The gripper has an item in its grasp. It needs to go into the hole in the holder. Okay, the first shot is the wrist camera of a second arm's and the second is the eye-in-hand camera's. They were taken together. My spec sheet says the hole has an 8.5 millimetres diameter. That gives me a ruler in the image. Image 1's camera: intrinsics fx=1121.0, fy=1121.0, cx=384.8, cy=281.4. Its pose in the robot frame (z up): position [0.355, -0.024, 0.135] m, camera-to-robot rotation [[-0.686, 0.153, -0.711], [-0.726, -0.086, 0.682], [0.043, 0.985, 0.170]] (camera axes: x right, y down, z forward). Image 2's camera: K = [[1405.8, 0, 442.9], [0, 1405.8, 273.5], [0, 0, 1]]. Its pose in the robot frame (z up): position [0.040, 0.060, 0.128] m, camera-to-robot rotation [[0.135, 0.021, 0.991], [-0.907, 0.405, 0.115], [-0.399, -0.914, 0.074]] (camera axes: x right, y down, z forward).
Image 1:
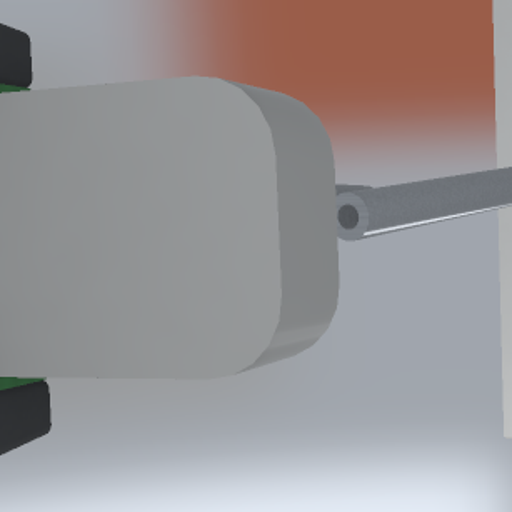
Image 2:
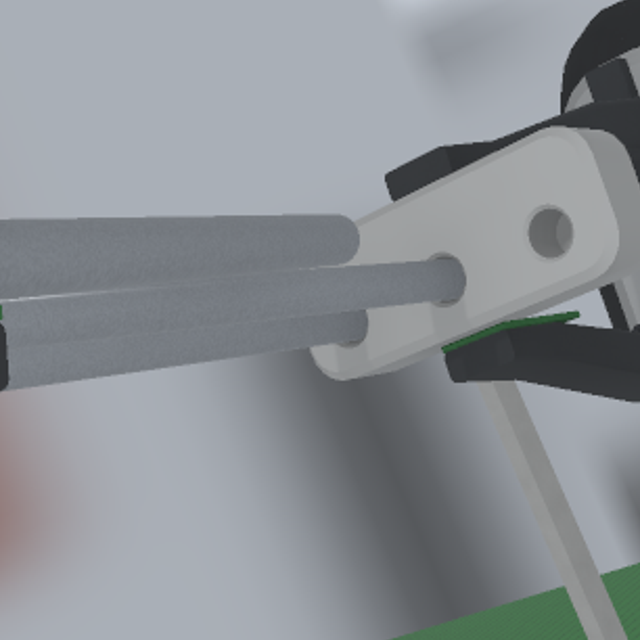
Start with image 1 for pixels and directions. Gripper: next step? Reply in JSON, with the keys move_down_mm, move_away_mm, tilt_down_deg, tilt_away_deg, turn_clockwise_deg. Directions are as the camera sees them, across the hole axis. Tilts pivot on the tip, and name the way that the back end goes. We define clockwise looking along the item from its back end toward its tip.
{"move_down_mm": -3.0, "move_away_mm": -6.4, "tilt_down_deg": 6, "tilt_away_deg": 13, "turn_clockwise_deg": 0}
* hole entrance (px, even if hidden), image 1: (235, 192)
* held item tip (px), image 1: (348, 216)
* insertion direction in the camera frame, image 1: [-0.32, 0.06, -0.94]
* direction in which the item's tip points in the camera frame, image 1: [-0.53, 0.15, -0.83]
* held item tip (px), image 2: (336, 239)
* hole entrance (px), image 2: (547, 233)
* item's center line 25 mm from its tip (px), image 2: (259, 244)
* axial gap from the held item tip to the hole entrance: 50 mm
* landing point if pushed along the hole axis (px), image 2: (512, 232)
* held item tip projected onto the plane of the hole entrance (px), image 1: (181, 220)
